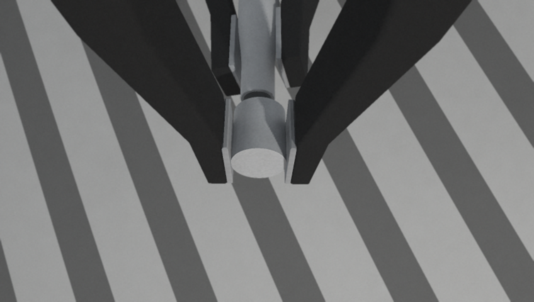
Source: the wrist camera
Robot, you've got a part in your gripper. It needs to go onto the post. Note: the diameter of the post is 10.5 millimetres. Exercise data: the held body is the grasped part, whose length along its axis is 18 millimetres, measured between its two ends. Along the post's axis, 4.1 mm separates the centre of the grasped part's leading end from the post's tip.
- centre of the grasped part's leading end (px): [259, 113]
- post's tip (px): [257, 99]
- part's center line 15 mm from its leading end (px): [258, 154]
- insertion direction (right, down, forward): [0.00, -0.90, 0.44]
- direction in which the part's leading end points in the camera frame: [0.01, -0.83, 0.56]
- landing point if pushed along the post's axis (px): [259, 102]
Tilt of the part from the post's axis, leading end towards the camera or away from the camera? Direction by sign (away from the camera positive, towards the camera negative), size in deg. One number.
8
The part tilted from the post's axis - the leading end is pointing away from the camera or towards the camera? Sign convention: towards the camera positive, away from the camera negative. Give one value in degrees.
-8
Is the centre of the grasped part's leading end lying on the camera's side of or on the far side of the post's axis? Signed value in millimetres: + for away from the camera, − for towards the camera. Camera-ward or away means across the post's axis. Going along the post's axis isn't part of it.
1
